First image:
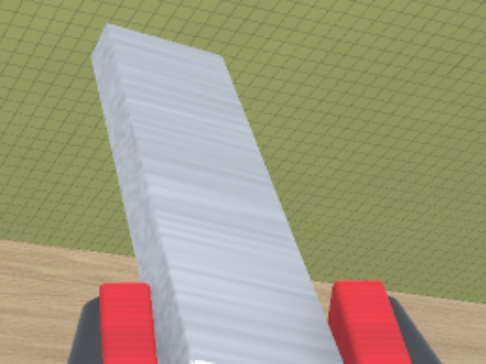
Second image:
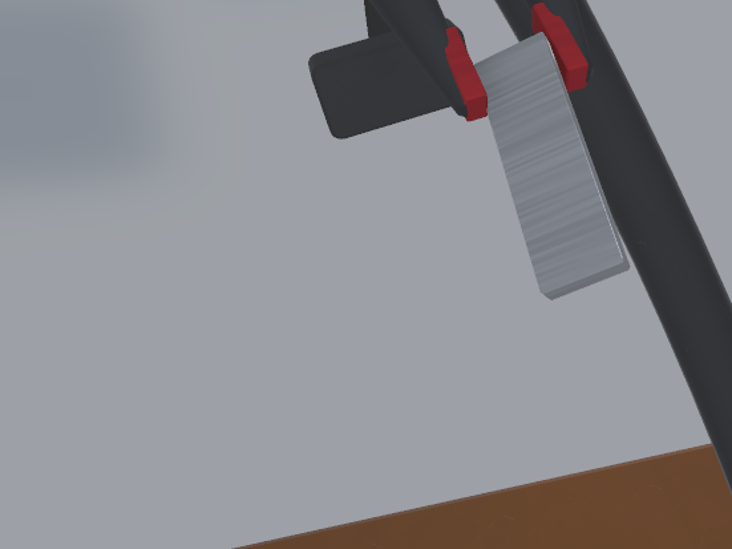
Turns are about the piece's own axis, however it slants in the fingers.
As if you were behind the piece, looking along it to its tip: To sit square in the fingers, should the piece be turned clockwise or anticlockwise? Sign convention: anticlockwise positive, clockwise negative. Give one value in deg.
22
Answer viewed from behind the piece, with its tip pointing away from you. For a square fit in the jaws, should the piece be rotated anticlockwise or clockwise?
anticlockwise
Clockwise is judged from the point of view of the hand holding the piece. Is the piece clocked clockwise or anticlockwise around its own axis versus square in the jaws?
clockwise
